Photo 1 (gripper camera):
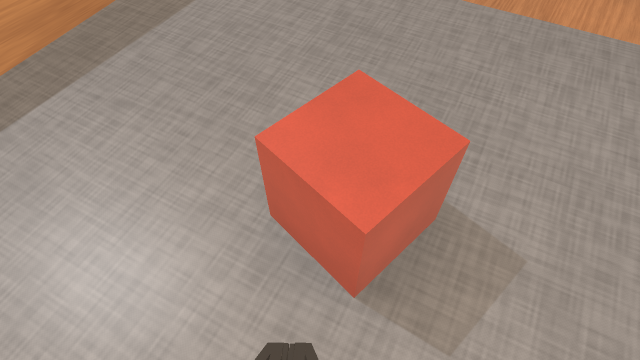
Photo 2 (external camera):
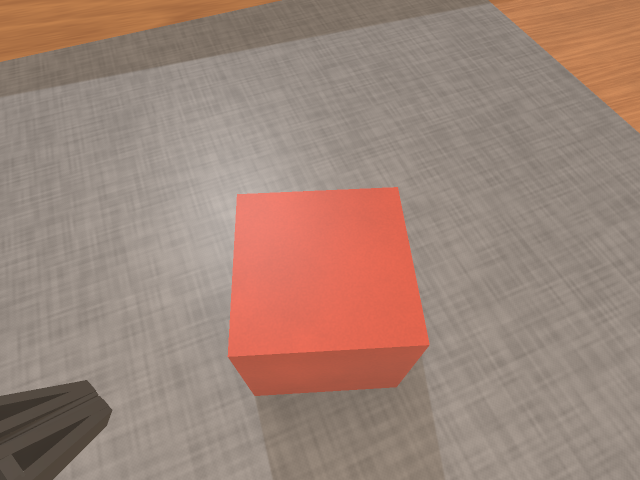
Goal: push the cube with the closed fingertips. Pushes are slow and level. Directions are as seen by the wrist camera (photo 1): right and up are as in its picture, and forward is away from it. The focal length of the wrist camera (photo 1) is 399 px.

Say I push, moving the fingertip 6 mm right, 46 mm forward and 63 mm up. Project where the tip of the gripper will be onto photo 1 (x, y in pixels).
[313, 152]

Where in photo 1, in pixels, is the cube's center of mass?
[356, 183]

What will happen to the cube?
It slides, and turns clockwise by about 25° (seen from above).

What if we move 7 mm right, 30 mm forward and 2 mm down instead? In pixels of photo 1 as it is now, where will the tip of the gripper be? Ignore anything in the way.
[315, 323]

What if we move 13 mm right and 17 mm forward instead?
[330, 331]
